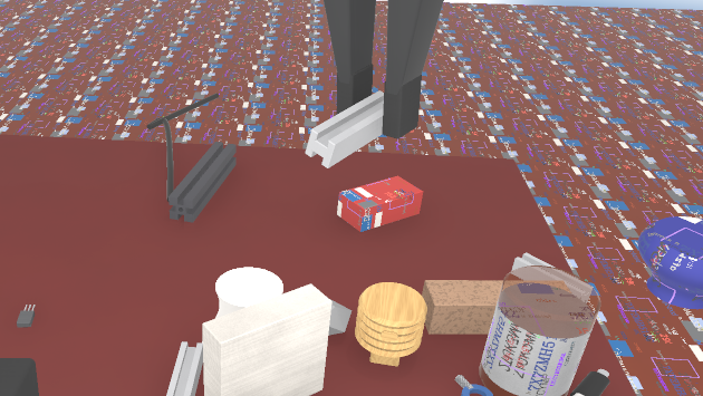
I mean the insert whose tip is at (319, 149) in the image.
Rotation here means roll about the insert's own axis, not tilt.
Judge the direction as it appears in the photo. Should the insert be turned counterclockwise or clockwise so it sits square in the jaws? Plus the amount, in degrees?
counterclockwise, 18 degrees
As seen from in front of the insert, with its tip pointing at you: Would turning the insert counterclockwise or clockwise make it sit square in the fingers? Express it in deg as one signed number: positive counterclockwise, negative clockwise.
18
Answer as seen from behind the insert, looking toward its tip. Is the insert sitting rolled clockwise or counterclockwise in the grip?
counterclockwise
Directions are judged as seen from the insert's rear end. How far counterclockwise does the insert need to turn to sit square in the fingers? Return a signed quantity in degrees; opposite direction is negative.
-18
